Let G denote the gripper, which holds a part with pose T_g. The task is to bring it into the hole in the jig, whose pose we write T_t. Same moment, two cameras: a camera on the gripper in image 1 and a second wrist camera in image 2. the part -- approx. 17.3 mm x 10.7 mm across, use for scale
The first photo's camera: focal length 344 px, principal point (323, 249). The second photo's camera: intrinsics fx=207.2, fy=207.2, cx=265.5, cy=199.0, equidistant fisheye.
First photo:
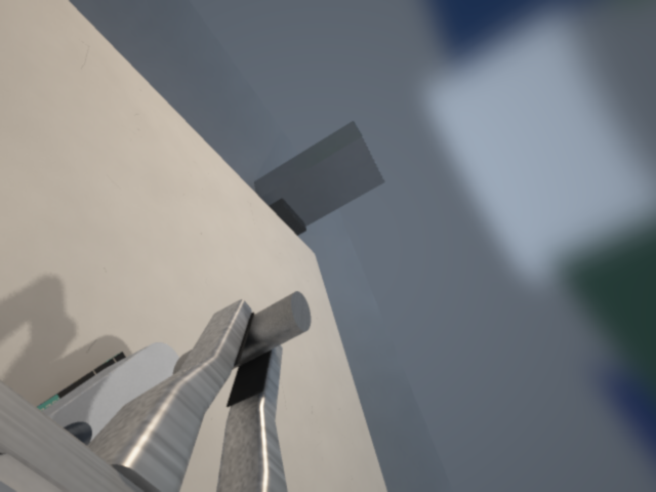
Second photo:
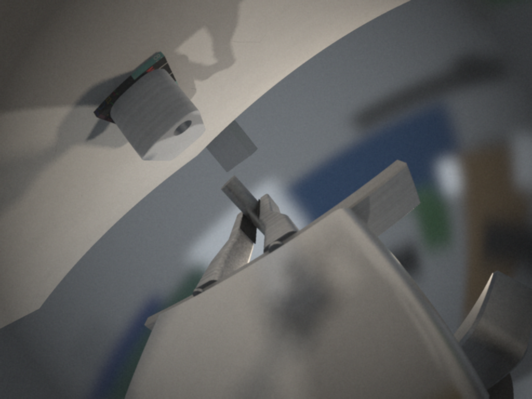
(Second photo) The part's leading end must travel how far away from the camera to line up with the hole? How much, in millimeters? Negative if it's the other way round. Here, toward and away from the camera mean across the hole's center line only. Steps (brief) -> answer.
The second photo: tip at (227, 182), hole at (182, 128)
The first photo: tip at (187, 371), hole at (68, 444)
Let g be the gap along the axis, d the offset away from the second photo's camera, and s the offset to the right in the second photo
s ≈ 0.2 mm
In the second photo it looks 39.9 mm out along the axis: 0.97 g + 0.23 d = 39.9
In the first photo it looks 35.1 mm out along the axis: 0.58 g + 0.79 d - 0.2 s = 35.1
Solving: g = 37.0 mm, d = 17.3 mm
Final answer: -17.3

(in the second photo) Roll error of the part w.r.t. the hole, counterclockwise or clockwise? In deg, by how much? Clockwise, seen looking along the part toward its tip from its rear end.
counterclockwise, 16°

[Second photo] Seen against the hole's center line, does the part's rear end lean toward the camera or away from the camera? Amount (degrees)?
toward, 2°

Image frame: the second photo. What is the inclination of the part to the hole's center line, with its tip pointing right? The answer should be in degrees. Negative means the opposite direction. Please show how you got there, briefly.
Tip at (227, 182)
20 mm back along its center line: (250, 207)
If it were straight, that would be at (249, 207)
The difference has a component of 1.2 px right
At about 1.68 px/mm, that's 1.2 / 1.68 = 0.7 mm
Its rear end leans asin(0.7 / 20) = 2° that way, so its tip points left
Final answer: -2
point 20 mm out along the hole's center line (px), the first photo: (114, 422)
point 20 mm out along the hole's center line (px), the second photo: (208, 158)
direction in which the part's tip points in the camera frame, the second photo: [-0.64, -0.72, -0.25]
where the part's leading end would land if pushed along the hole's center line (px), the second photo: (187, 133)
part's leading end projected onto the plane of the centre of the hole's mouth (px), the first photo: (109, 410)
